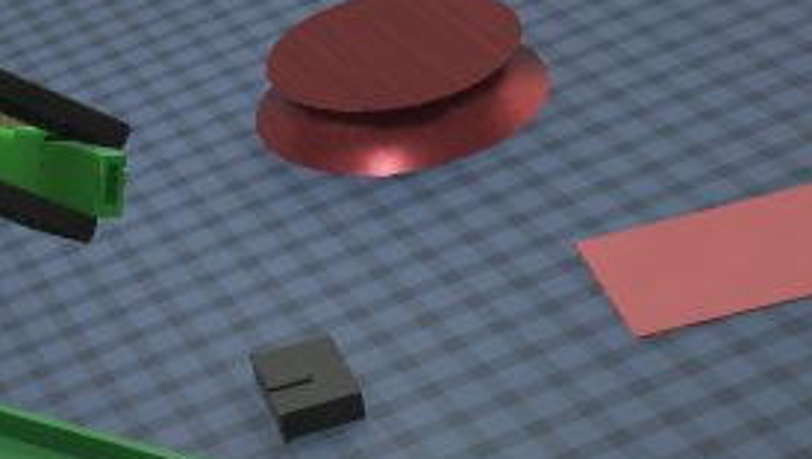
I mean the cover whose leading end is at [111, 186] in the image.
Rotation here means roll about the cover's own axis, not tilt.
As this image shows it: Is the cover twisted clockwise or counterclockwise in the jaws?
Counterclockwise

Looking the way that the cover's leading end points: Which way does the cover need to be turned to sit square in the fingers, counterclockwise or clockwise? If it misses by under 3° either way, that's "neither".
Counterclockwise
